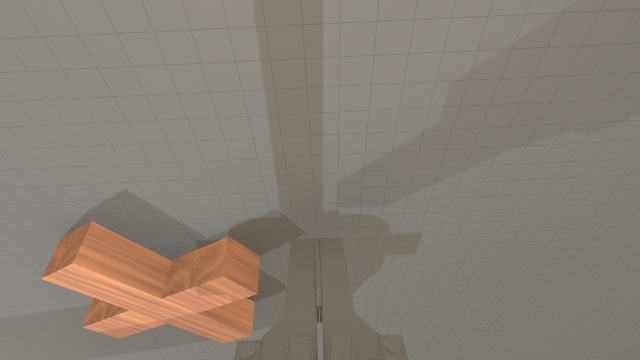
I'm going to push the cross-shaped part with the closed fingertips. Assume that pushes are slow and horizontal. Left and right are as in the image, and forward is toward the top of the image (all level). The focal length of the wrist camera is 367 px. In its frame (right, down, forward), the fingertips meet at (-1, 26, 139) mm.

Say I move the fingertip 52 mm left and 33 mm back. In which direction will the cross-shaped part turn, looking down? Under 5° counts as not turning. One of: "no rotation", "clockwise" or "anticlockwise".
no rotation

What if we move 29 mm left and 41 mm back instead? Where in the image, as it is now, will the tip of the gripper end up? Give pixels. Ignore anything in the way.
(255, 296)

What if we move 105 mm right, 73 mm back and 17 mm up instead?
(525, 345)
